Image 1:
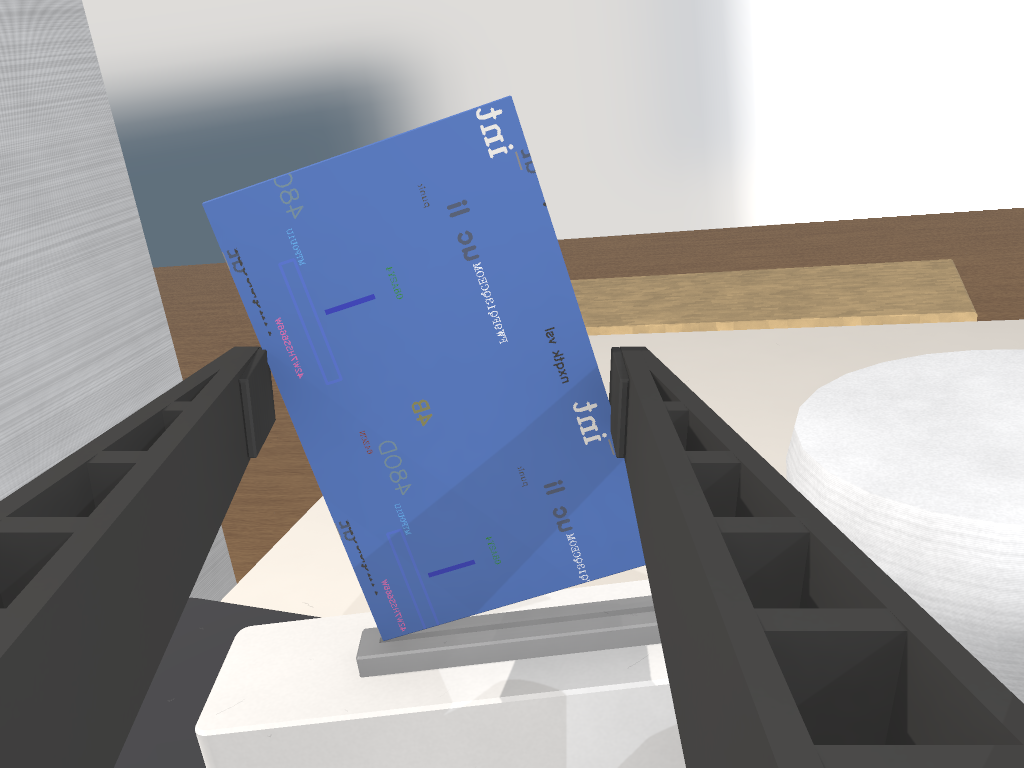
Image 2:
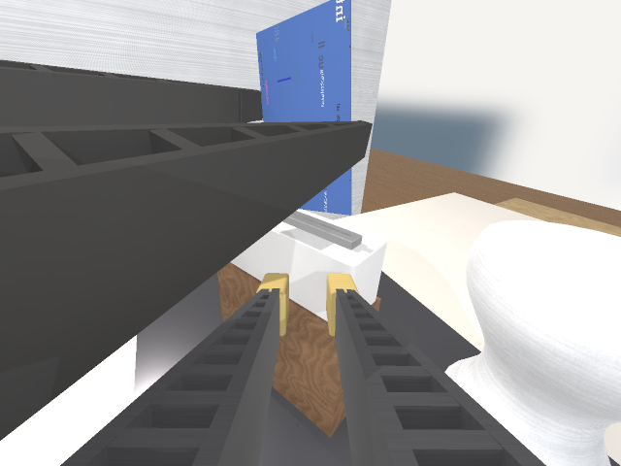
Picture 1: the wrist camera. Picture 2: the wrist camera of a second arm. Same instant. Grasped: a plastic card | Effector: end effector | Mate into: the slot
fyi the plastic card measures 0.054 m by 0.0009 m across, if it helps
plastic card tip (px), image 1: (519, 601)
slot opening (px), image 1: (523, 623)
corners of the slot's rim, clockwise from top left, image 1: (383, 637), (665, 604), (666, 609), (382, 642)
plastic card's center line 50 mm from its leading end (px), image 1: (428, 353)
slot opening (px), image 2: (306, 218)
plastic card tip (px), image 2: (306, 209)
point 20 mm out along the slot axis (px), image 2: (308, 181)
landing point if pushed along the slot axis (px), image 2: (305, 219)
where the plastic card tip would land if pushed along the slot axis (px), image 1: (523, 624)
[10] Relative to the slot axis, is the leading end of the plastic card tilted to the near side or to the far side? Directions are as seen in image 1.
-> near side
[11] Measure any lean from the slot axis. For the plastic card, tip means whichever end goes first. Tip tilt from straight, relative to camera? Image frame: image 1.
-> 5.0° toward the camera.
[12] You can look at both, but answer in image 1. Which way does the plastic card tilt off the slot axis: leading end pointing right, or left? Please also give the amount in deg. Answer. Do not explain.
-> right, 10.5 degrees
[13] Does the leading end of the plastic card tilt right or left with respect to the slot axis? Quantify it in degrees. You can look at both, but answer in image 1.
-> right, 10.5 degrees
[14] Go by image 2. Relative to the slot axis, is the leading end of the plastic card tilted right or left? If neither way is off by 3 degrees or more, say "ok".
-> right
